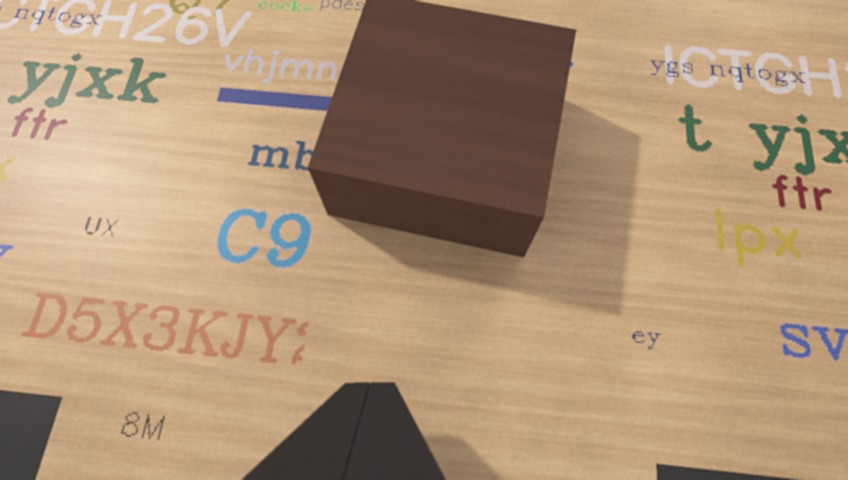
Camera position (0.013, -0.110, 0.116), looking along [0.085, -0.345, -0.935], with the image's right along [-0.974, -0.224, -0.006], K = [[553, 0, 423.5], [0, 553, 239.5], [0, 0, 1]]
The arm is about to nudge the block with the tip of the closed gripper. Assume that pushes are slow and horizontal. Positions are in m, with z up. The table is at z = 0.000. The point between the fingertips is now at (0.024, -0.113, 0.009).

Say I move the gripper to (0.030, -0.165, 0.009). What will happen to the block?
It slides, and turns clockwise by about 10° (seen from above).

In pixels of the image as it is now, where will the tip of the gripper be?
(407, 169)

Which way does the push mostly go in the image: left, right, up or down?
up
